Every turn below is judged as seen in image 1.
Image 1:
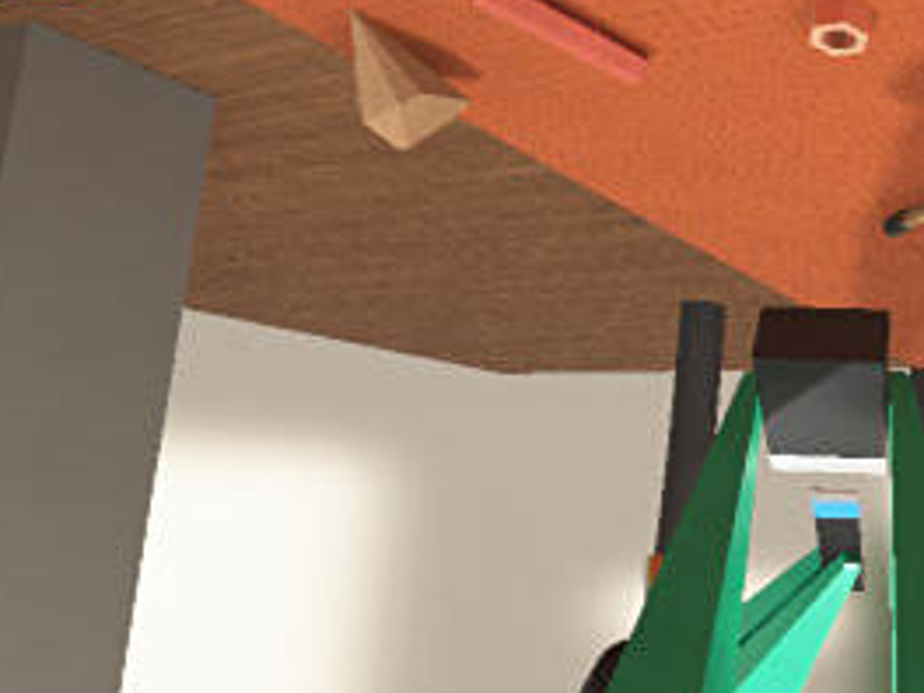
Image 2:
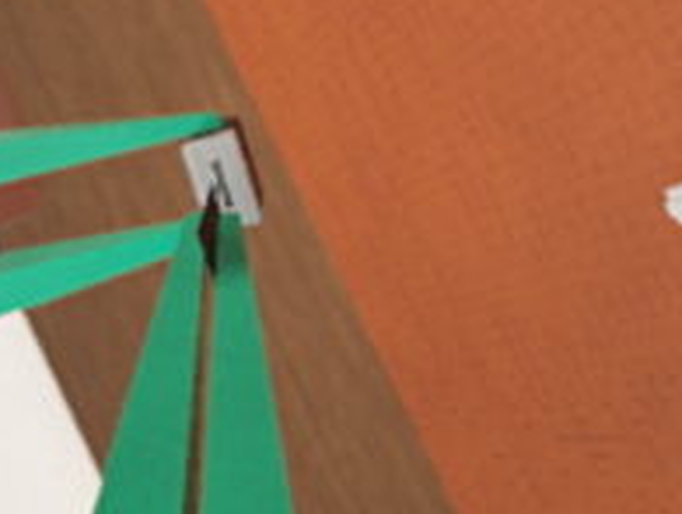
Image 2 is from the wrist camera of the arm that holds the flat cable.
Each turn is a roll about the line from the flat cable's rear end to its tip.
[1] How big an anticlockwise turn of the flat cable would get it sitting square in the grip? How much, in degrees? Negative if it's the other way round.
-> 16
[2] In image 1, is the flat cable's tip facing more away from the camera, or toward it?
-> toward
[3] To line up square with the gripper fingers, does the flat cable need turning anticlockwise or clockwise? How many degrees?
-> 16° anticlockwise
